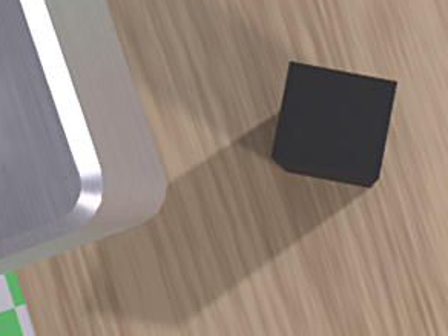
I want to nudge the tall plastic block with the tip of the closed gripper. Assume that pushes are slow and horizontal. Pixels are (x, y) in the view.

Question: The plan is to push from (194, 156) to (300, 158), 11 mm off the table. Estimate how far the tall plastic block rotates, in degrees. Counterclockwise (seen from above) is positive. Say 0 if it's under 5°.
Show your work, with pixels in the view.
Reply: In the view, it goes mostly right.
The center of mass is at (335, 132). Projected to the push's height, it's at (335, 140).
The push's line passes below the center of mass.
Pushing right, below the center of mass, turns it counterclockwise.
Answer: 14
